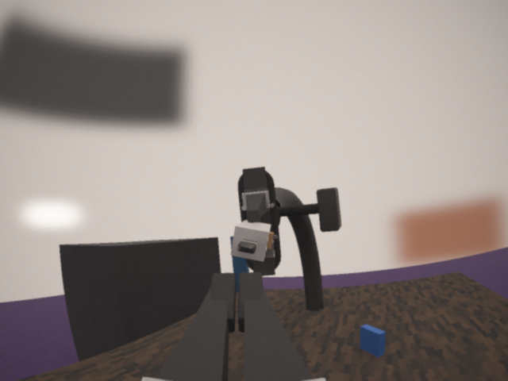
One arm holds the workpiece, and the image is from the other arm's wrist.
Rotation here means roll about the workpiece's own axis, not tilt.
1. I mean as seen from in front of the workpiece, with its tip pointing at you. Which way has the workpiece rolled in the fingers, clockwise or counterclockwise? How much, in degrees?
Clockwise, 15.2°
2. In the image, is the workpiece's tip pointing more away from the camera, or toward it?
Toward
